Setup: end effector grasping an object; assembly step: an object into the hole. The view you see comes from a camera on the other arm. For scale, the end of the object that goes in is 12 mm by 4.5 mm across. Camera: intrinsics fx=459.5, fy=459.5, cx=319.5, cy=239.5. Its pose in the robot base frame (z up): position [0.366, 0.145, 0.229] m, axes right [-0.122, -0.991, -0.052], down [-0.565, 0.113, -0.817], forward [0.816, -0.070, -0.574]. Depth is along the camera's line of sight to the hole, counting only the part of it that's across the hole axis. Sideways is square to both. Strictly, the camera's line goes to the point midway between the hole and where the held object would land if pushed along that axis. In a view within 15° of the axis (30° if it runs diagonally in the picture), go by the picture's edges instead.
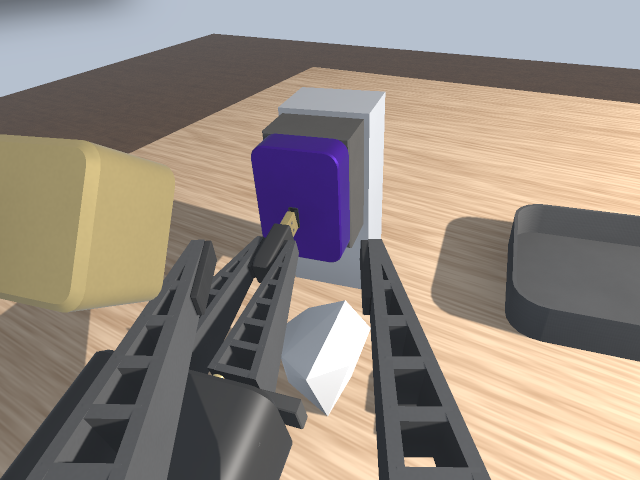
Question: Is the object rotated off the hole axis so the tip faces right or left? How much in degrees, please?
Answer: 5 degrees left
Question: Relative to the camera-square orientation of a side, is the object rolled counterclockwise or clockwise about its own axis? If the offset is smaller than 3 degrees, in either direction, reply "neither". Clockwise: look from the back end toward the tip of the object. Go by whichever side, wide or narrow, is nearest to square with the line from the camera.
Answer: counterclockwise
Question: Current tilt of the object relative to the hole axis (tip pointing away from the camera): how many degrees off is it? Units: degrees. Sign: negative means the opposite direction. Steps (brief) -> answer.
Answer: If it were straight, the object would be seen about 40° from end-on
It's seen about 49° from end-on
Its back end leans 49 - 40 = 9° away from the camera, so its tip points toward the camera
Final answer: -9
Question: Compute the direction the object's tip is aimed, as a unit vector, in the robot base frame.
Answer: [0.88, -0.44, 0.17]
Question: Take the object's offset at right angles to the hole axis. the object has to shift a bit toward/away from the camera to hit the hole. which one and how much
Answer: away, 1.9 mm
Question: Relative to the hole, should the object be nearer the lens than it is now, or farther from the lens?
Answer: Farther
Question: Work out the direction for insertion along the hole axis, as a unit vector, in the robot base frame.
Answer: [0.90, -0.44, 0.00]
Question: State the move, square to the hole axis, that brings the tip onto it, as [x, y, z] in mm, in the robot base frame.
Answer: [0.5, 0.9, -1.6]
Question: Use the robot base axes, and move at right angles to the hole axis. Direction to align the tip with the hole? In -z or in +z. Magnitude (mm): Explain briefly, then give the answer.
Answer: Move right ≈ 0.0 mm, along [-0.37, -0.74, -0.56]
Move away from the camera ≈ 1.9 mm, along [0.25, 0.50, -0.83]
z: 0.0 × -0.56 + 1.9 × -0.83 = -1.6 mm
Final answer: 1.6 mm -z
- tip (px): [292, 219]
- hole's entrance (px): [294, 217]
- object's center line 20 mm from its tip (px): [279, 244]
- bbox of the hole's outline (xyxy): [289, 207, 299, 227]
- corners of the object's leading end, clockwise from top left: [287, 211], [294, 211], [298, 227], [291, 226]
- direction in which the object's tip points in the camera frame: [0.32, -0.69, 0.65]
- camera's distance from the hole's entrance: 26.5 cm
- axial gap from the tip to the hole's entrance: 4.2 mm
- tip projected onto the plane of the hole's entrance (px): [295, 215]
